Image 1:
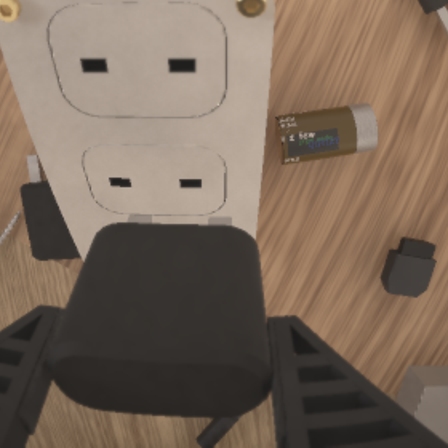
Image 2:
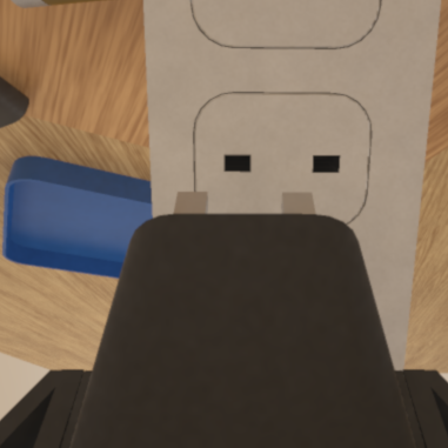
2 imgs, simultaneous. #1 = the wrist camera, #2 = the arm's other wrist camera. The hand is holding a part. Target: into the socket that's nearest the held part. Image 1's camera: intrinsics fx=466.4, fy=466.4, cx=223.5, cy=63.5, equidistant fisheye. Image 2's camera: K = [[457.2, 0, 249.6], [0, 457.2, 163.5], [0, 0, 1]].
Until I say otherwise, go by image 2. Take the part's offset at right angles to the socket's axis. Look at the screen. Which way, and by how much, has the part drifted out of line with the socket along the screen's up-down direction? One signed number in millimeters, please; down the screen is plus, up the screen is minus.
+4 mm
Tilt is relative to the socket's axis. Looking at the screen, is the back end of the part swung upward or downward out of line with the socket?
downward
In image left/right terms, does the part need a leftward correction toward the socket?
No
